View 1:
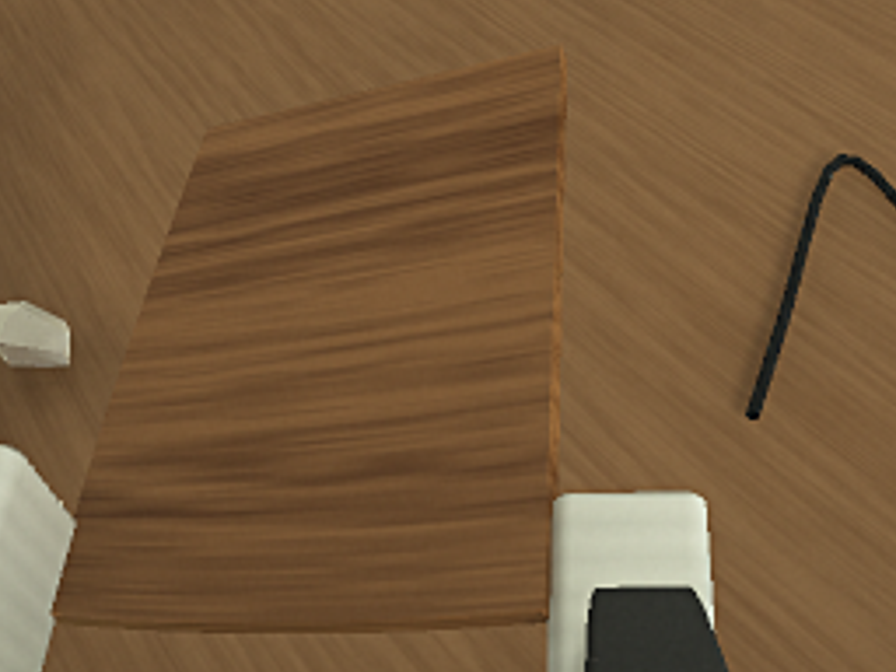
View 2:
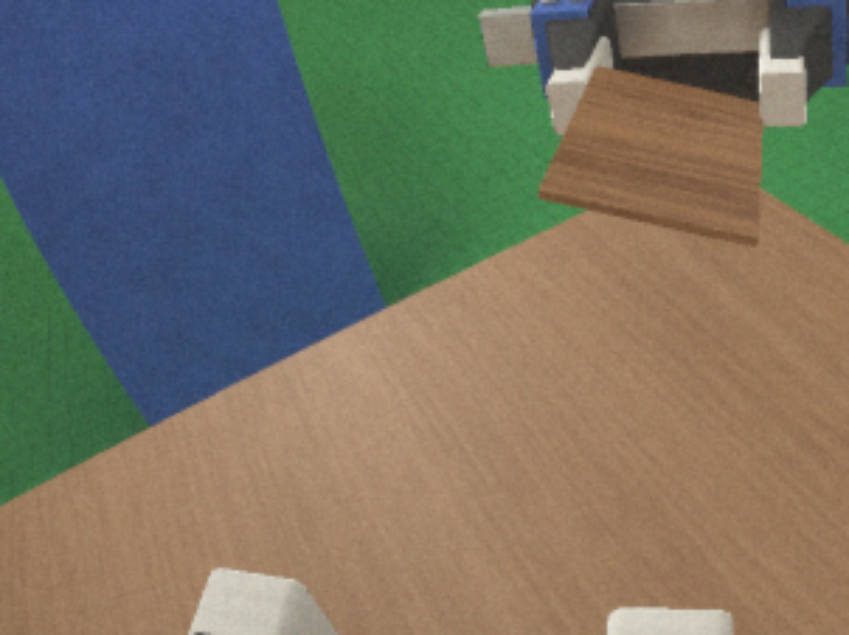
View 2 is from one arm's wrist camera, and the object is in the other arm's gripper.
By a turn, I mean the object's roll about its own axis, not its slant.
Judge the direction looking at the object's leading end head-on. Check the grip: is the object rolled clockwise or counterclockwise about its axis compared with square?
Clockwise

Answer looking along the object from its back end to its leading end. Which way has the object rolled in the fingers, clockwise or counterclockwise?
Counterclockwise
